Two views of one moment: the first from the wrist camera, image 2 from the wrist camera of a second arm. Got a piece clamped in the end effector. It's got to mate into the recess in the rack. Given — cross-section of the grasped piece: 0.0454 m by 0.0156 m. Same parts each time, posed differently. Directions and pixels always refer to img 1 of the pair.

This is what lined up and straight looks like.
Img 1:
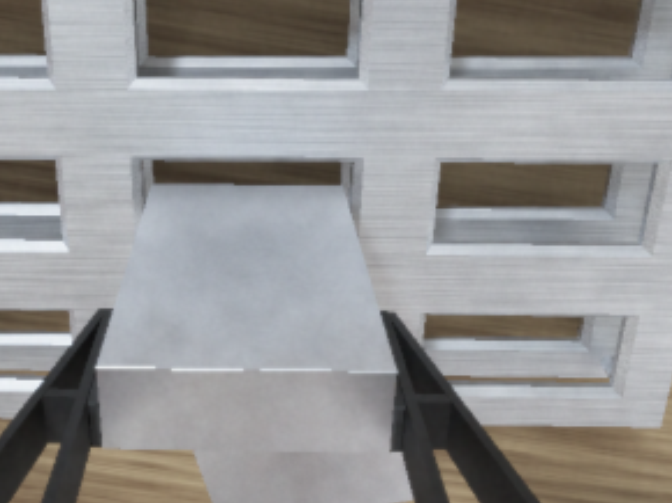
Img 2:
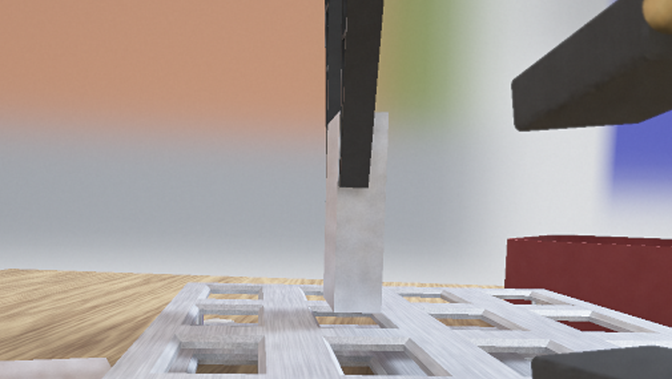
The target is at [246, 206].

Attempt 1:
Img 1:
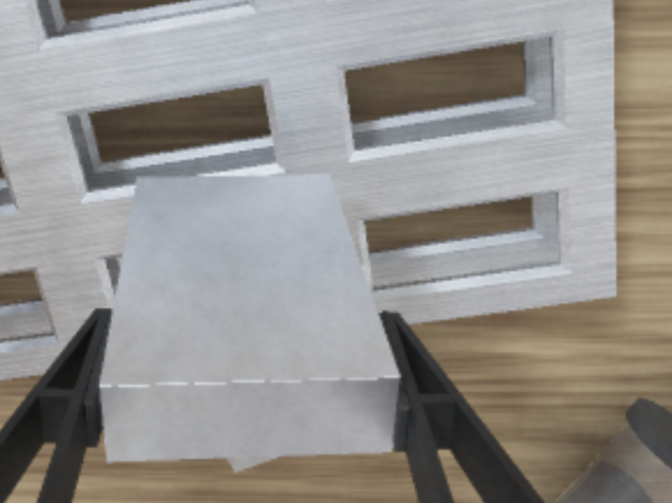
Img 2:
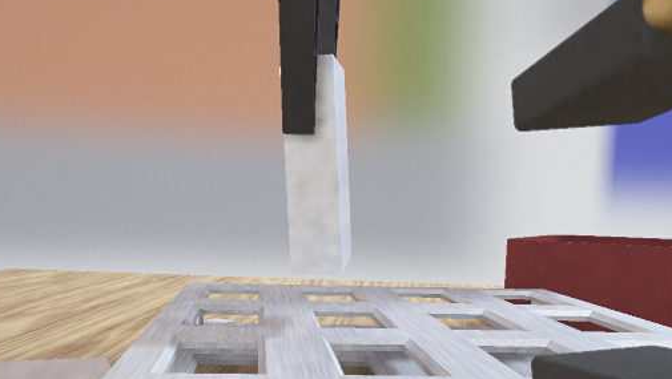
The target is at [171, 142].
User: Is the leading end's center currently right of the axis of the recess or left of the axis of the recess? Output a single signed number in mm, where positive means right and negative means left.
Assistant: 17.8
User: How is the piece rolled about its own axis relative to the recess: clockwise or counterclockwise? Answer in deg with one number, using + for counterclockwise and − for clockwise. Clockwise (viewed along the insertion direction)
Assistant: -10
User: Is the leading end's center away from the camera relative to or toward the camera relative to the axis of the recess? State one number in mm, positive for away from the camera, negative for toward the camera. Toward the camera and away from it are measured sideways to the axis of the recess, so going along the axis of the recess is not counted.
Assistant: 5.4
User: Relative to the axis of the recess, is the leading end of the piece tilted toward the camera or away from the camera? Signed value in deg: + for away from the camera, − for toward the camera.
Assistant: -3

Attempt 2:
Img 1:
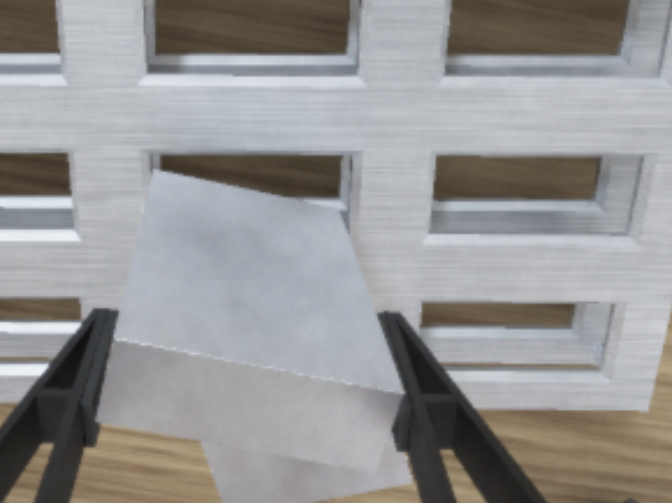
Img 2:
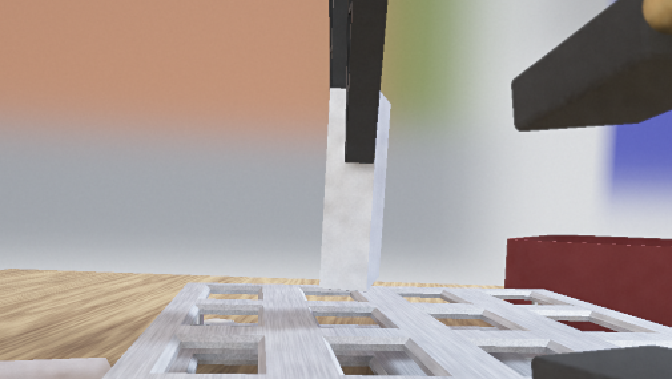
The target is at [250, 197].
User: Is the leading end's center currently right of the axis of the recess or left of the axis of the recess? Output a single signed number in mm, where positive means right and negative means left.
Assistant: -2.9
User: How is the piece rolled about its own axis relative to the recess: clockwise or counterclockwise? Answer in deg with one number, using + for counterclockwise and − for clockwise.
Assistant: -13
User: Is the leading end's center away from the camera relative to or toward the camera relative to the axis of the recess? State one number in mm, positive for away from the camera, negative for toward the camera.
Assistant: -0.5
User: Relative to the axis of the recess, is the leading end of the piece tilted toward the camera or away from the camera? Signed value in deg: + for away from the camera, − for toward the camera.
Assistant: 1

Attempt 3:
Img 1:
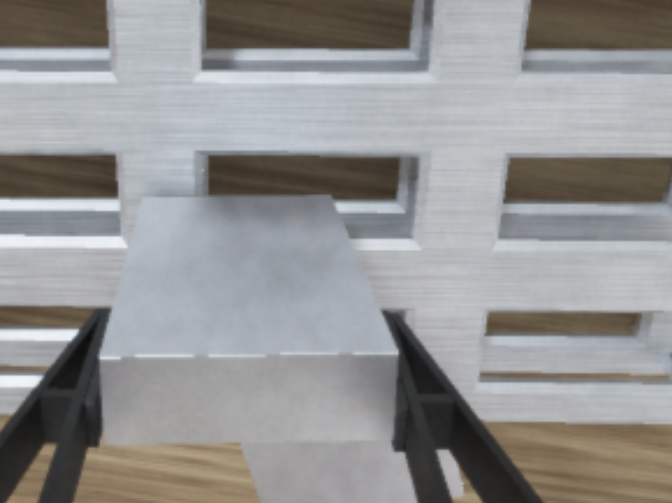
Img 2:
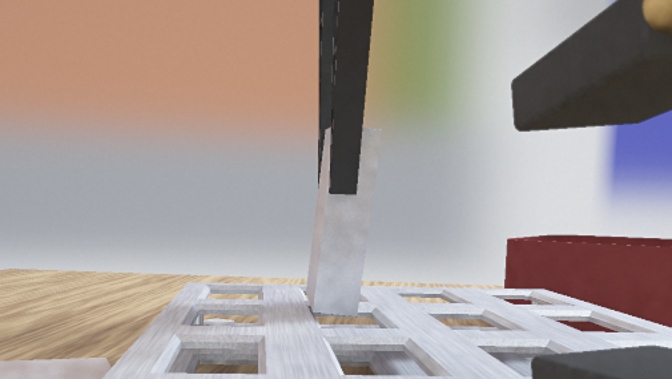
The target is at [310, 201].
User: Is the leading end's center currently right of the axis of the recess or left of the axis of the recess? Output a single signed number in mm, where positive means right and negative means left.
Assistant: -18.2
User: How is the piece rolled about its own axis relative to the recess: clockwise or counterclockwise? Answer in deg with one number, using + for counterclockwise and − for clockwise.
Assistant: 0
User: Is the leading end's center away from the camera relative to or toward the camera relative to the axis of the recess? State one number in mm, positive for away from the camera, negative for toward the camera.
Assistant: 4.2
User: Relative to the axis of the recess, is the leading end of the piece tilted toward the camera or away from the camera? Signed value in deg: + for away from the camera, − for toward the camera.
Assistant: 5

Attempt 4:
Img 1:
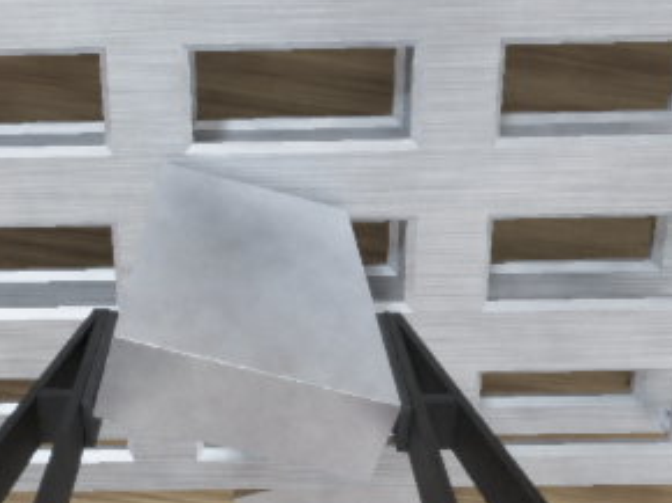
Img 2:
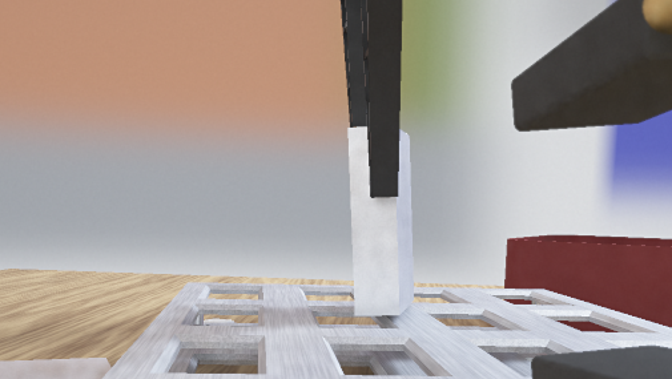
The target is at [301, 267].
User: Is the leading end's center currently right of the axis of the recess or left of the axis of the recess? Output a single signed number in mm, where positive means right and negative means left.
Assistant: -12.1
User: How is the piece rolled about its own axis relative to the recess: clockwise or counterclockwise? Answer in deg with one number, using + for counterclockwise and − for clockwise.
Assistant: -17
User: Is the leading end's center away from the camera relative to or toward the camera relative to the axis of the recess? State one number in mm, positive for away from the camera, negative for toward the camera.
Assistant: -16.4
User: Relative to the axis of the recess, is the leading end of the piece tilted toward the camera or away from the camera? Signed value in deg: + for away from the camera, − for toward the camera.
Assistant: -4

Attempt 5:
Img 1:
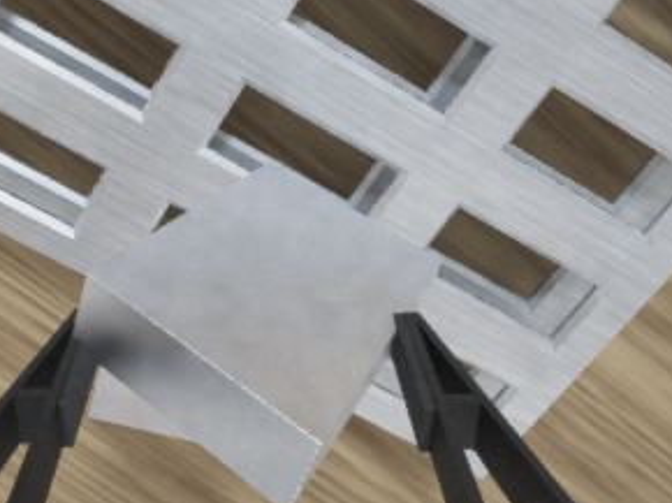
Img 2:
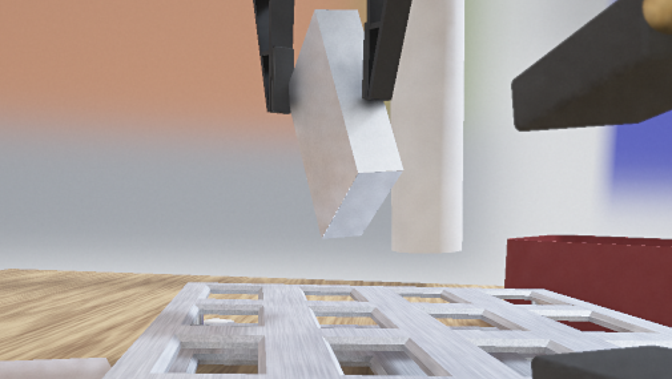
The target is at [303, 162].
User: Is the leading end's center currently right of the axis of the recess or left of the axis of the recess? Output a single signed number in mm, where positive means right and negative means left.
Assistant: 5.3
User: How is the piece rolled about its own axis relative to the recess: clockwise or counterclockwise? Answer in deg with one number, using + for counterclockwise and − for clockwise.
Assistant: 13
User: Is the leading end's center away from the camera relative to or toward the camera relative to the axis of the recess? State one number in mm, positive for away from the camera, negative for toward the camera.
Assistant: 2.7
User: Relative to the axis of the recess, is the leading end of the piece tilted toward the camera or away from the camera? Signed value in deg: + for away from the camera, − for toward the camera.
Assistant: 11
